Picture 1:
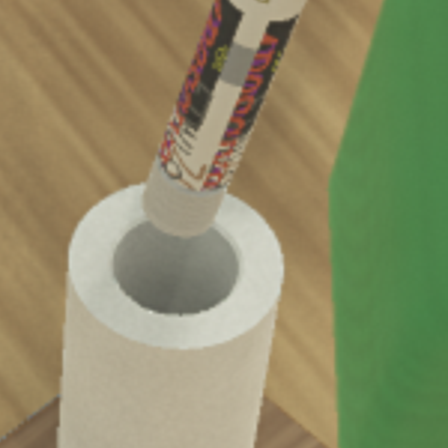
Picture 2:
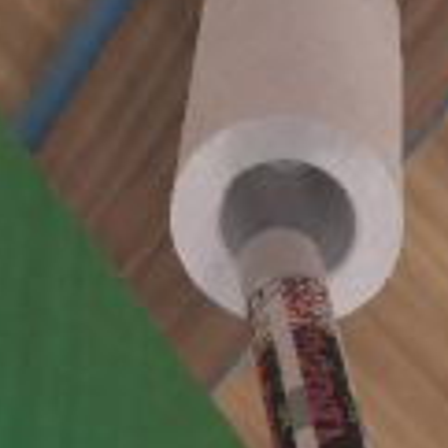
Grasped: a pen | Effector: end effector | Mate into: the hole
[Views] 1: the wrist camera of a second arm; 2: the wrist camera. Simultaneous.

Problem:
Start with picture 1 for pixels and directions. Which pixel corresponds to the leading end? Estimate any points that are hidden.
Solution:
x=176, y=211
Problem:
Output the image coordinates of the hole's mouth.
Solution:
x=176, y=262
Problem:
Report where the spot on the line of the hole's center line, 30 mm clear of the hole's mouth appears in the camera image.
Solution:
x=195, y=90
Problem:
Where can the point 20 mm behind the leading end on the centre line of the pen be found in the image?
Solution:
x=220, y=100
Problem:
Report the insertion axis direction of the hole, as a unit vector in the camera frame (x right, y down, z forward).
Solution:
[-0.03, 0.59, 0.81]
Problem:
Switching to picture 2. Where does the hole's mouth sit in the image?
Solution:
x=287, y=226
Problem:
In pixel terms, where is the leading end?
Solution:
x=277, y=261
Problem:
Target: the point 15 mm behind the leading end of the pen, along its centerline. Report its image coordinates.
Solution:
x=297, y=344
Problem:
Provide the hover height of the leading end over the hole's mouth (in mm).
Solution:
8 mm
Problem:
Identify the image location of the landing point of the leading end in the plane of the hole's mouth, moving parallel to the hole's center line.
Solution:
x=280, y=219
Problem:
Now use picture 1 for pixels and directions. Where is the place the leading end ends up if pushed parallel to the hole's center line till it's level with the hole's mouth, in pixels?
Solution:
x=171, y=256
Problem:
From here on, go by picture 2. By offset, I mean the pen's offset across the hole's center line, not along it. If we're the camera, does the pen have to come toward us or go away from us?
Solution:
away from us
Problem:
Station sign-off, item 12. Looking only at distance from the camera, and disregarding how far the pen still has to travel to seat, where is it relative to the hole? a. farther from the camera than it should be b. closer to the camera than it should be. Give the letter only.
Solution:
b
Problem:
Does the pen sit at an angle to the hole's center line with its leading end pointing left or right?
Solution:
left
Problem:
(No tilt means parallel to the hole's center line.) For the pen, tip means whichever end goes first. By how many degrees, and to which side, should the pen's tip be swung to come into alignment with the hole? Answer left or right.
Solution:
10 degrees, right
